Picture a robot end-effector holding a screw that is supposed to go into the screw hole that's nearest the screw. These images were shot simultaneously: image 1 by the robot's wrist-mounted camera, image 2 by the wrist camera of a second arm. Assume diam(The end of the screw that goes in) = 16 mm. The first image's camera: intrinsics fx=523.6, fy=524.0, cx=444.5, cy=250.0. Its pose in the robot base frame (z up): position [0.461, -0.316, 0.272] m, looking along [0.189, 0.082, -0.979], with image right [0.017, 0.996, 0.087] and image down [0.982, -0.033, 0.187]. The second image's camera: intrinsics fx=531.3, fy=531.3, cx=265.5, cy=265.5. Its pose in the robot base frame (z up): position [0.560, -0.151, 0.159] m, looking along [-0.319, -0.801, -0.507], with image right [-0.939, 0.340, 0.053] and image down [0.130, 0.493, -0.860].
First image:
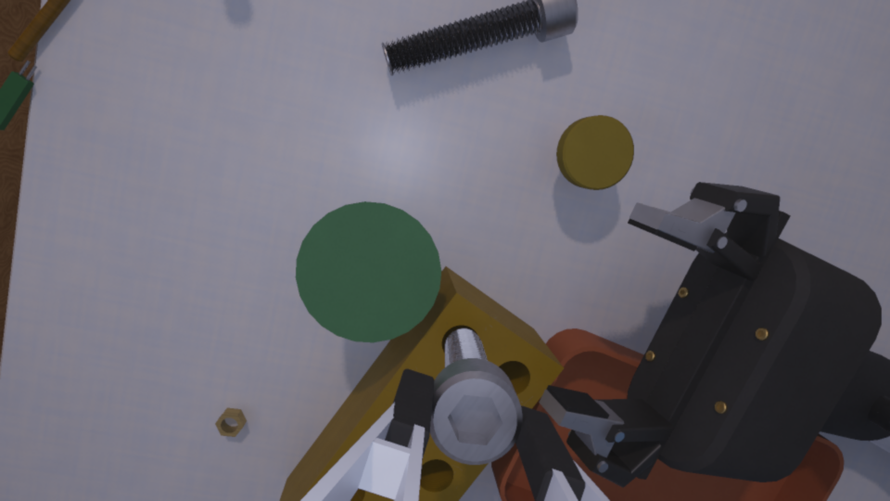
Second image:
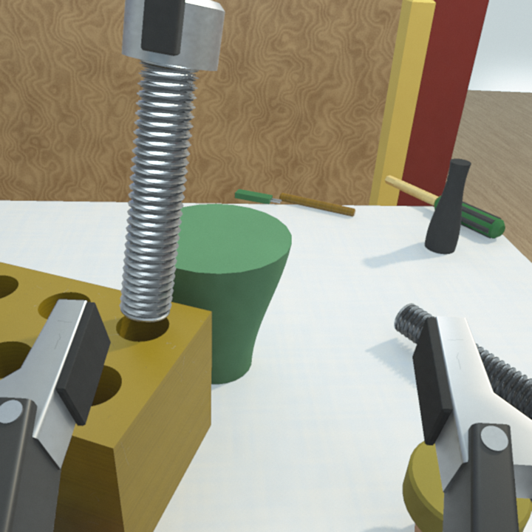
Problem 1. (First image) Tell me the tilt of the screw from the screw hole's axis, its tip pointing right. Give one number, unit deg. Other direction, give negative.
2.1

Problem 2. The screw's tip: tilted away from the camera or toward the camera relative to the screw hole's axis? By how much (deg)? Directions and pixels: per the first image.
Away, 10.3 deg

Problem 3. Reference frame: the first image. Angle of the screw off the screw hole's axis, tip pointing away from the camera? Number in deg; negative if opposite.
10.3

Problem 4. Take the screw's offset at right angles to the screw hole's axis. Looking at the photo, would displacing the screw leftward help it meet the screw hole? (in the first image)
Yes

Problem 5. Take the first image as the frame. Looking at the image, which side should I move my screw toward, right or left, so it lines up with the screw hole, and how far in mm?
Left, 0.8 mm

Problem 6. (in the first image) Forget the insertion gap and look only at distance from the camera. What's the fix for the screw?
Move it away from the camera.
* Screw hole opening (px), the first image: [460, 343]
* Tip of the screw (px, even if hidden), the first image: [463, 345]
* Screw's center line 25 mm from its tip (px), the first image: [465, 359]
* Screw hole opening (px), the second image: [142, 325]
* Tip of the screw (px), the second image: [145, 310]
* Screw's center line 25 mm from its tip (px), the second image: [152, 237]
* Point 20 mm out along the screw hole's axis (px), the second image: [138, 272]
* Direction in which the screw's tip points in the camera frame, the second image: [-0.17, 0.91, 0.38]
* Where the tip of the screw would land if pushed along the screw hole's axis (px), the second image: [146, 325]
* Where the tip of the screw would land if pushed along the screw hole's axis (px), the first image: [461, 341]

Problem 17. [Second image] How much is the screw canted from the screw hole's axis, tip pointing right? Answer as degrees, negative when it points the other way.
-8.7

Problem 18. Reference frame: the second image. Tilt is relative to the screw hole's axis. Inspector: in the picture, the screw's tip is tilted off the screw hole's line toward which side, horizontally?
Left
